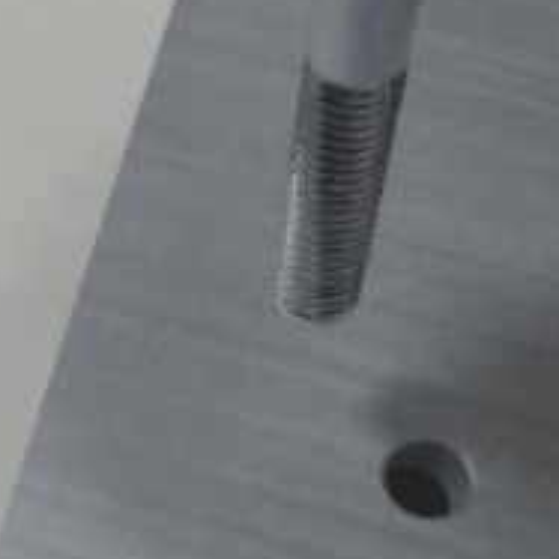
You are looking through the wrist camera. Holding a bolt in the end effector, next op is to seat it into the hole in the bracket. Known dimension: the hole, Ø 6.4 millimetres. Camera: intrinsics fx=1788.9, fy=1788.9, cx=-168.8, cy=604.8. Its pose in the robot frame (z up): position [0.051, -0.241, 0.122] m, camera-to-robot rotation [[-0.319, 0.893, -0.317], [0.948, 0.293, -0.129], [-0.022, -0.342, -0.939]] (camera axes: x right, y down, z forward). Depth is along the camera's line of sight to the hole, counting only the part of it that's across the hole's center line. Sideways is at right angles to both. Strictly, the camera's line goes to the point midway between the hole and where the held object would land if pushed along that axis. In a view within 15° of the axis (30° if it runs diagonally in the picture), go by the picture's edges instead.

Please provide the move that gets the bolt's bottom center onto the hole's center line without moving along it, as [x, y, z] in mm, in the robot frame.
[3.1, 13.1, 0.0]

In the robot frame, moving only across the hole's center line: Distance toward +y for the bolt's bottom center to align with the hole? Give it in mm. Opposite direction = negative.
13.1

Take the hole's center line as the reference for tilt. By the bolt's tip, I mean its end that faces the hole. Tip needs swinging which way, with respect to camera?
Away from the camera.

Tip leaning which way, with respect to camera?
Toward the camera.

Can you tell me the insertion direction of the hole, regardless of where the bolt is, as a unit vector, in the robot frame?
[0.00, 0.00, -1.00]

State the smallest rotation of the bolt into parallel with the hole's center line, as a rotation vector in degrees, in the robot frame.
[-8, 5, 0]

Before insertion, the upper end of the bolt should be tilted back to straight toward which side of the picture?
Right

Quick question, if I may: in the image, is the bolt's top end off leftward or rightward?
It is off 9° leftward.

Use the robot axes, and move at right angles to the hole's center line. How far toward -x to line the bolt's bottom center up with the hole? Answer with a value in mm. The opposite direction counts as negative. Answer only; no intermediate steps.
-3.1
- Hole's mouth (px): [428, 476]
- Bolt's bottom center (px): [316, 292]
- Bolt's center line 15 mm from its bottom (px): [342, 144]
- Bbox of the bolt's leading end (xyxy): [273, 258, 359, 326]
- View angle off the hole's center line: 29°
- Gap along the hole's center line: 15.6 mm
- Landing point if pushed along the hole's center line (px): [269, 394]
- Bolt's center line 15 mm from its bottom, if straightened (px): [373, 168]
